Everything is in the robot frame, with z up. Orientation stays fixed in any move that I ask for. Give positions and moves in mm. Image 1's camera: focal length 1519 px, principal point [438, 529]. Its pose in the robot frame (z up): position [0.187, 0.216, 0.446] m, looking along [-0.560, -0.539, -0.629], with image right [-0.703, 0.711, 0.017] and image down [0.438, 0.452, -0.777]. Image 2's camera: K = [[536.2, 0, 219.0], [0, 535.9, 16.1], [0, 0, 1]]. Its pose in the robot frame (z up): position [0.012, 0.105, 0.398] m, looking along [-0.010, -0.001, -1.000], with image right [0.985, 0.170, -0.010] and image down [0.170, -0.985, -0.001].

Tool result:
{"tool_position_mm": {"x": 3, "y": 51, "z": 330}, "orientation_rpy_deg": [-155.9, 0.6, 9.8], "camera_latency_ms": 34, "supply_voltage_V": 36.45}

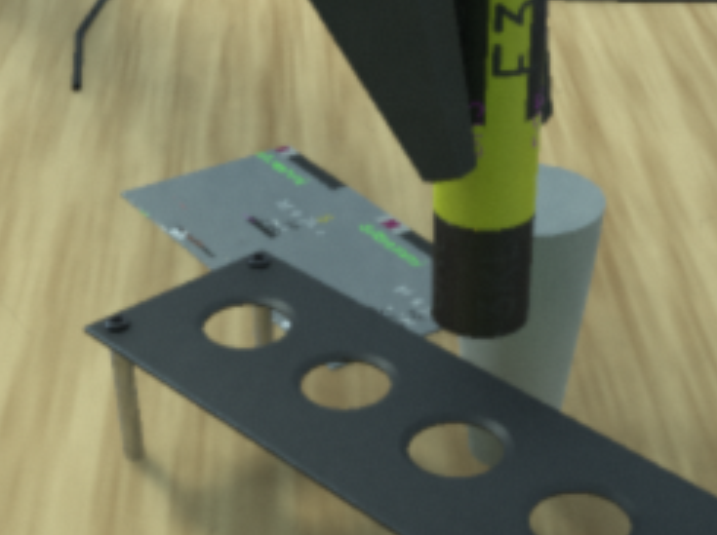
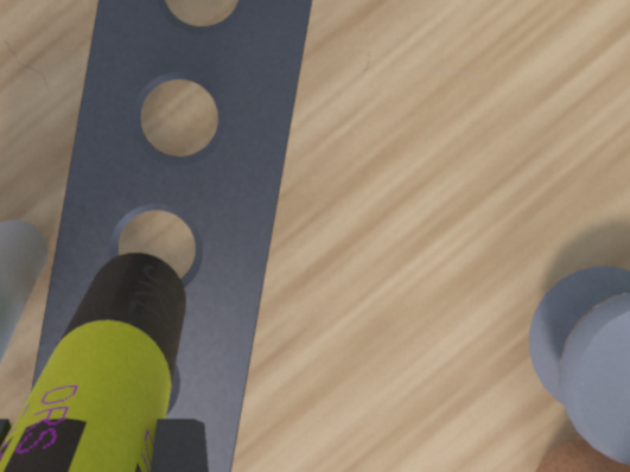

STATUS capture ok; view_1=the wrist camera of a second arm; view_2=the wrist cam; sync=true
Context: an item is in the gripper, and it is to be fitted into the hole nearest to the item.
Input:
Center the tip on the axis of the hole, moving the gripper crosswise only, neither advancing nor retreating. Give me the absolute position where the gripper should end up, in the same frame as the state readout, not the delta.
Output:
{"x": 3, "y": 46, "z": 330}
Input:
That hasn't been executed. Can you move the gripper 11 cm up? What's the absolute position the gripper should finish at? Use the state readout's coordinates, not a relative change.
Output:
{"x": 3, "y": 51, "z": 440}
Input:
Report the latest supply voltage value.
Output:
36.45 V
